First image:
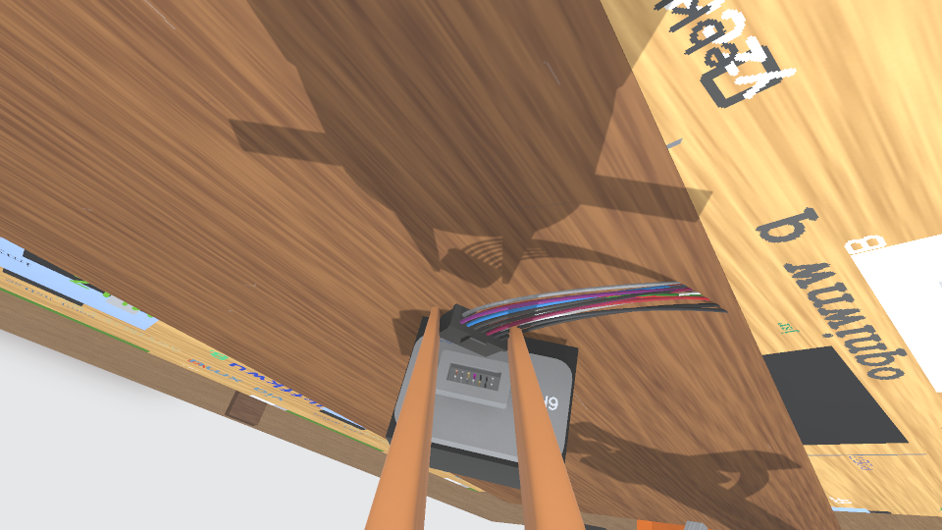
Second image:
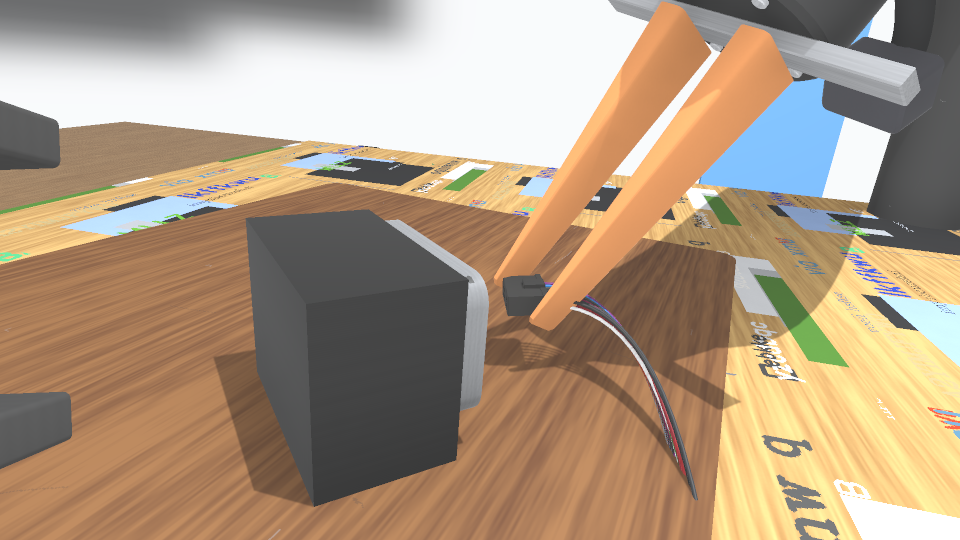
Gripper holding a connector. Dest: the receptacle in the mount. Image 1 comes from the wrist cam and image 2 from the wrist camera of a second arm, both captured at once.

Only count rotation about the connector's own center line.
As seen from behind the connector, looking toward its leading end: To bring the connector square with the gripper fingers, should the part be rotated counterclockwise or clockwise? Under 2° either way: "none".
Counterclockwise
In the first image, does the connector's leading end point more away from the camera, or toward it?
Away
